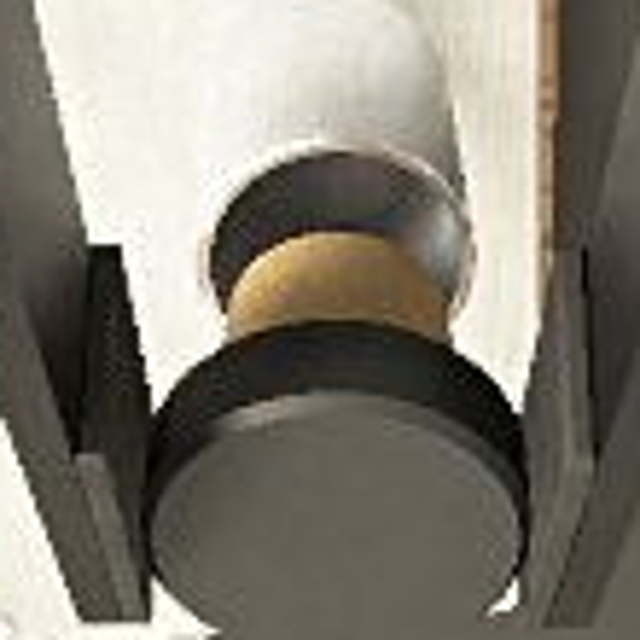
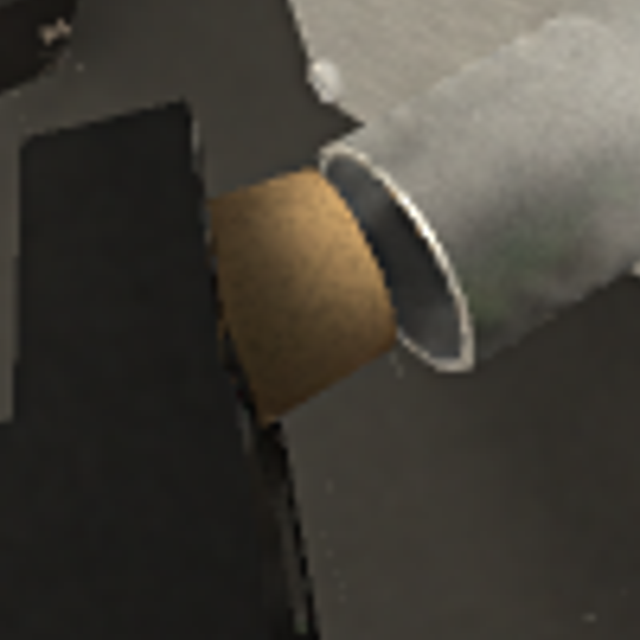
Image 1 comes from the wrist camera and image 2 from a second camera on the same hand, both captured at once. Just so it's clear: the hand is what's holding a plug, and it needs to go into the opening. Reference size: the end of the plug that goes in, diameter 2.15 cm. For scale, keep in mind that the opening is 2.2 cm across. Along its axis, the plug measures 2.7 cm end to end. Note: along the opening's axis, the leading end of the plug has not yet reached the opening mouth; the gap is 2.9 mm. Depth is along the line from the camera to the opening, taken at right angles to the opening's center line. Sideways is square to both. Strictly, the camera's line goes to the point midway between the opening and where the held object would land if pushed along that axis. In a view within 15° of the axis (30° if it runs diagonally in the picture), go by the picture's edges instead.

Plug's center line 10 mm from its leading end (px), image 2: (256, 299)
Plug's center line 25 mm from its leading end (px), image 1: (336, 532)
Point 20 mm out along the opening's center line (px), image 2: (219, 359)
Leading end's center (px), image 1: (337, 320)
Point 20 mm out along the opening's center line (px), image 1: (344, 406)
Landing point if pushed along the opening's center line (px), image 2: (370, 244)
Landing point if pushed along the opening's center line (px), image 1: (336, 301)
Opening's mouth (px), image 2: (390, 259)

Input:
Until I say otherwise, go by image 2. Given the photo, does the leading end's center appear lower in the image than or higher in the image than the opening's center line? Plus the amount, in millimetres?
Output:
Higher, 2.1 mm

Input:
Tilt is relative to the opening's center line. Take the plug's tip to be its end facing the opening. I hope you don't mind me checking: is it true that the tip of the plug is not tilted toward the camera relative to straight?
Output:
No

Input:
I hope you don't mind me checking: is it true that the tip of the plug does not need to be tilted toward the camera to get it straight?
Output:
Yes
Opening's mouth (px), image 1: (336, 266)
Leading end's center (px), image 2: (346, 258)

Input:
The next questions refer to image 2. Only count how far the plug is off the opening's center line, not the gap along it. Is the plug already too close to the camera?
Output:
No

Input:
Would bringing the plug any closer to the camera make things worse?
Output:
No
